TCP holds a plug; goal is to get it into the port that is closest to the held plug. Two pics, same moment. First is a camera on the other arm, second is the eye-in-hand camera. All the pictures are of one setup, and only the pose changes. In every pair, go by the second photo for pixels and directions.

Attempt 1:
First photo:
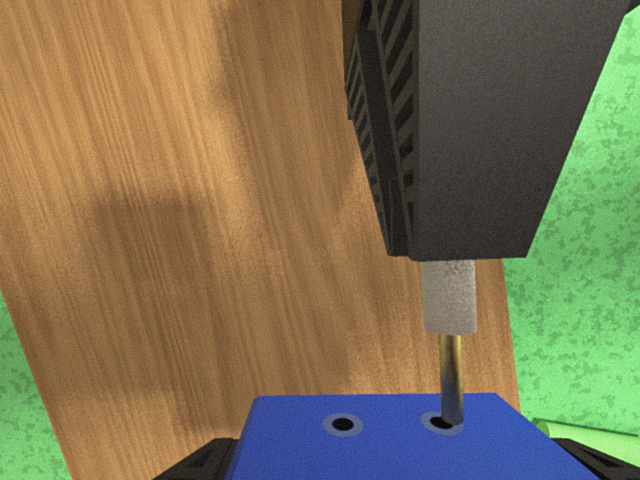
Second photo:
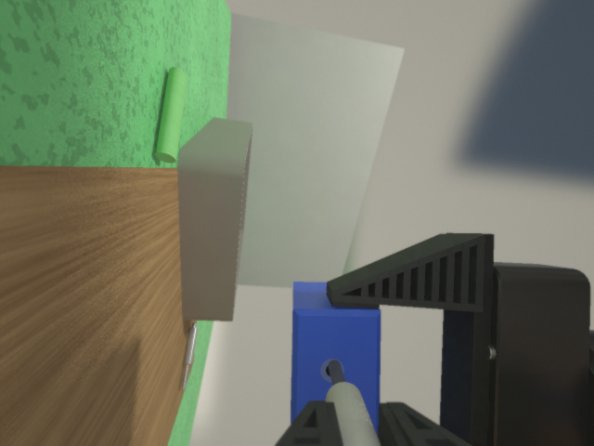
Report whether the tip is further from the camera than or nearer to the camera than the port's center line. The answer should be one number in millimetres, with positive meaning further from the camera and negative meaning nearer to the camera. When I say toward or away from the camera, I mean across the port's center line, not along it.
-1.8

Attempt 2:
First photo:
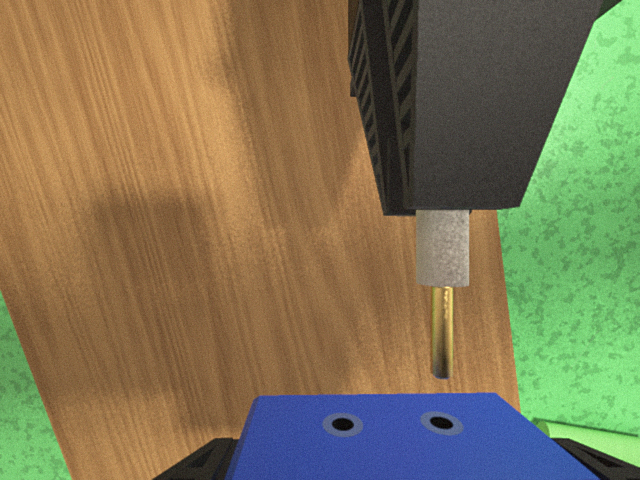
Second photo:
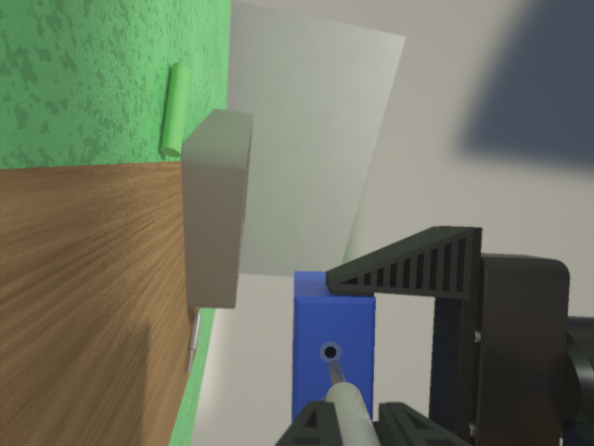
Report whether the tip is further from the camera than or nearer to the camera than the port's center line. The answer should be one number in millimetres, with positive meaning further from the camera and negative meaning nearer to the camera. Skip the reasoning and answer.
0.0
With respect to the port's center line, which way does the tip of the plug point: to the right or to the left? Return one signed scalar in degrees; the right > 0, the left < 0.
0

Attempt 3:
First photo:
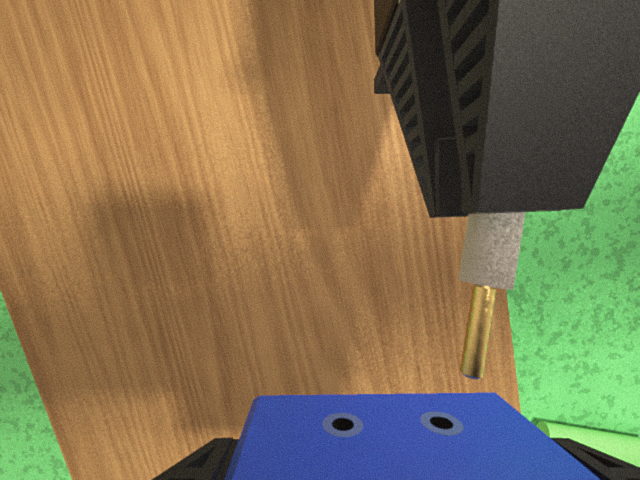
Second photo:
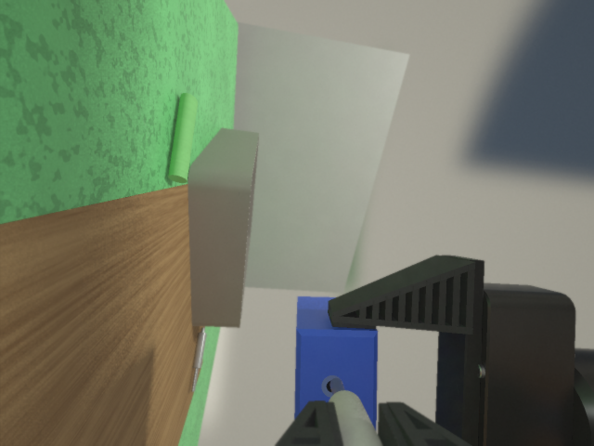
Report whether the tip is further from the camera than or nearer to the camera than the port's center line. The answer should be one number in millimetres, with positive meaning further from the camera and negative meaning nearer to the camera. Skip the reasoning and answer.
-5.5
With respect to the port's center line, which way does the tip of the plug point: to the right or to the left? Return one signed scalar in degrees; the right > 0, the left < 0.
-2
